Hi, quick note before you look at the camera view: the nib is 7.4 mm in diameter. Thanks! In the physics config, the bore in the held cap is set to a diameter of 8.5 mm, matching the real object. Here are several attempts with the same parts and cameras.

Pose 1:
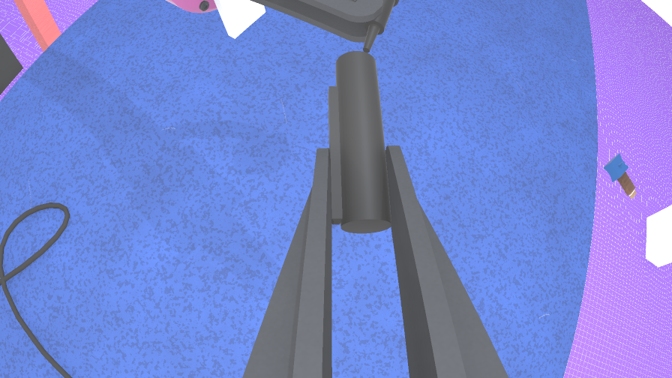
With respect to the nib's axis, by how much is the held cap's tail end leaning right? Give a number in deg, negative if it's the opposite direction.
18
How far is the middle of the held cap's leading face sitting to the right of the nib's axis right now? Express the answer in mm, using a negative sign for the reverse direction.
-1.6
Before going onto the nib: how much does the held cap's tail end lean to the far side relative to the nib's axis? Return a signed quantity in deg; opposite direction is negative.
-7
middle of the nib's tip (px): (366, 50)

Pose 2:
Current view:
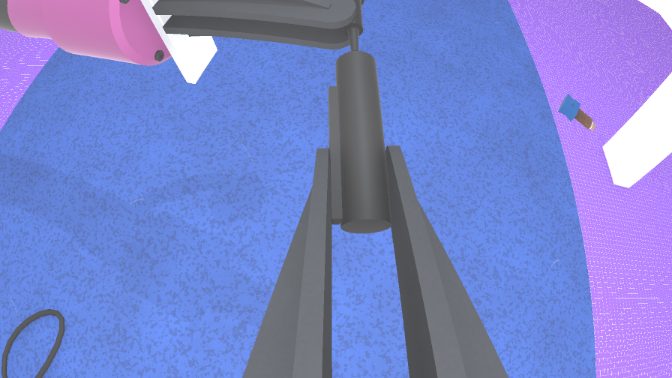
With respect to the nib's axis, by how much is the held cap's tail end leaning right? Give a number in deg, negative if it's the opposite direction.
0
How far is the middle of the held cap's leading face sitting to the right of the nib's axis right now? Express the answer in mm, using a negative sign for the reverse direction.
0.0
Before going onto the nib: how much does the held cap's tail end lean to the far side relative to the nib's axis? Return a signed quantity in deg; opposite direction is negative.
0
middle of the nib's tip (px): (354, 52)

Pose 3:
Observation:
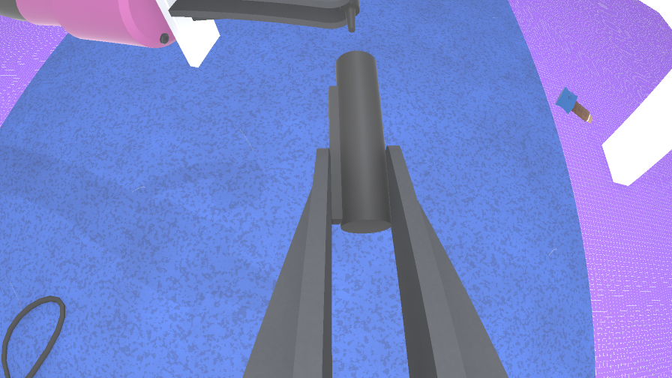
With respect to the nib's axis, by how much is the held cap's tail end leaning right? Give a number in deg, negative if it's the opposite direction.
0
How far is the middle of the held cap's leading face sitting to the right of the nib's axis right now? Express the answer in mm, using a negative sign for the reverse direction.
0.5
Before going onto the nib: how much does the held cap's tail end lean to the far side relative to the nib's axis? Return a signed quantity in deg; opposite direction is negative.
0
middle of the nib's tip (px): (351, 30)

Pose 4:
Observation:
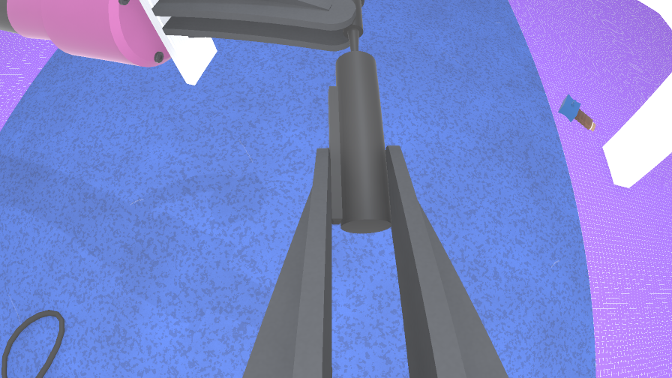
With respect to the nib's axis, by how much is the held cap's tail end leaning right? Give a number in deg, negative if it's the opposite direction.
0
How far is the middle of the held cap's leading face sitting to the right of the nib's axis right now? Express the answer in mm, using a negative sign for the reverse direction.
0.0
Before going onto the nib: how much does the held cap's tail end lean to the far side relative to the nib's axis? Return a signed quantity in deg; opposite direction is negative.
0
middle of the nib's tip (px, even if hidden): (354, 54)

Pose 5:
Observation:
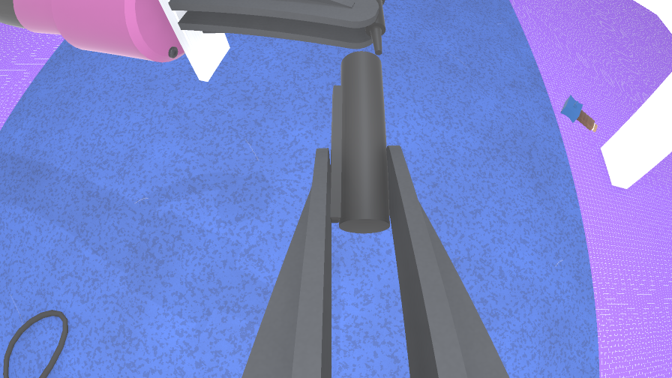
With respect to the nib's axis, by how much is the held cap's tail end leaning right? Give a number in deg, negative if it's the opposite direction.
-2
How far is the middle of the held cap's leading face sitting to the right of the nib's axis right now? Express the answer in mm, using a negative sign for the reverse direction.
-5.7
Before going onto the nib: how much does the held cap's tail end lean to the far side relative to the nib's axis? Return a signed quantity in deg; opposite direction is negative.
-1
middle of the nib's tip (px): (378, 52)

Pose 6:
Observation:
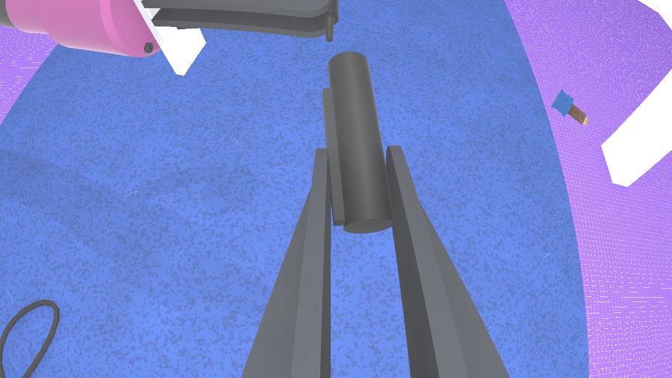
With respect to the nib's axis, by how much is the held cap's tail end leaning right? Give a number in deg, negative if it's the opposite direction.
3
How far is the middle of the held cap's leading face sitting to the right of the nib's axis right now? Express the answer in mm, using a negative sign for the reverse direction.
5.4
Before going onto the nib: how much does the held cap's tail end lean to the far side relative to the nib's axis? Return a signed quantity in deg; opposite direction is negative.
0
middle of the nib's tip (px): (329, 39)

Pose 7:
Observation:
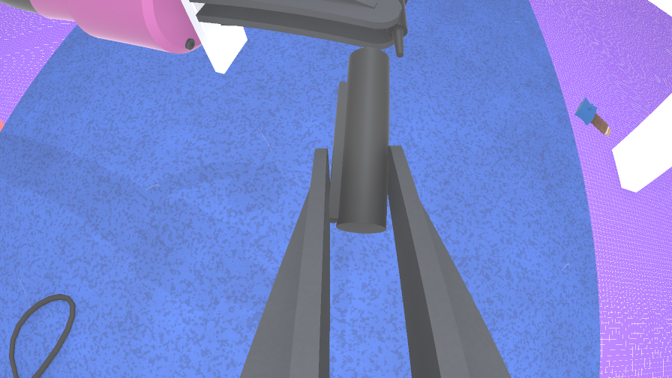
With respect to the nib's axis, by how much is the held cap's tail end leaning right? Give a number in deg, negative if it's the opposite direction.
-3
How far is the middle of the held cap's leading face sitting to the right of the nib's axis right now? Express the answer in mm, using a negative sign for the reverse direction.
-9.4
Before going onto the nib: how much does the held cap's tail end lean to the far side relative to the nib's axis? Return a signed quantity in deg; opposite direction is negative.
2
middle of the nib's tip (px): (400, 55)

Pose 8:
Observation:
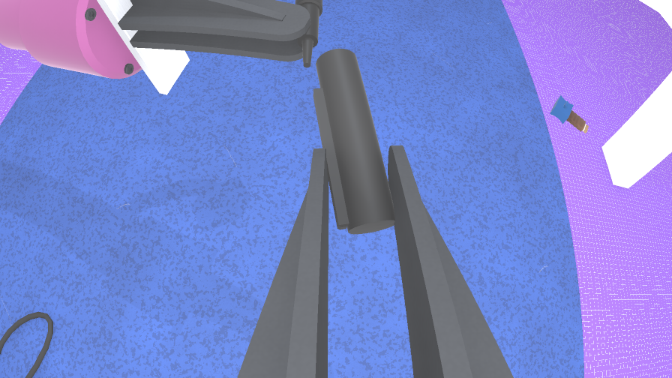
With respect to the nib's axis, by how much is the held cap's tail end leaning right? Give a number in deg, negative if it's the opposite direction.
9
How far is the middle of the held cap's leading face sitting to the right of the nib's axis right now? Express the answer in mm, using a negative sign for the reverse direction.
8.8
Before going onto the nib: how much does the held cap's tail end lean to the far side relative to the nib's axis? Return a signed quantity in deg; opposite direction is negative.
3
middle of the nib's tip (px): (307, 65)
